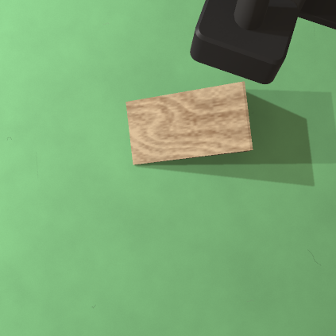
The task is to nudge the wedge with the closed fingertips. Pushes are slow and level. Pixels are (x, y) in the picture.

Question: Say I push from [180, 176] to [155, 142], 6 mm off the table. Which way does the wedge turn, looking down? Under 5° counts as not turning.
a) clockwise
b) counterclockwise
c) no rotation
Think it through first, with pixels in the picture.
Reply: In the picture, it goes mostly up.
The center of mass is at [203, 123].
The push's line passes left of the center of mass.
Pushing up, left of the center of mass, turns it clockwise.
Answer: a
